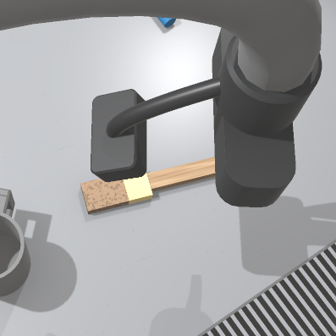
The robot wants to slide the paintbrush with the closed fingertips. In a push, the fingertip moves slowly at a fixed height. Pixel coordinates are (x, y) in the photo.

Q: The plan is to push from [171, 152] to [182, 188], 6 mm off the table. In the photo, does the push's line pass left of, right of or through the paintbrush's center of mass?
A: Right of it

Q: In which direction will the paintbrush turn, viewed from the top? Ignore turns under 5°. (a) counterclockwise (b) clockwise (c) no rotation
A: b
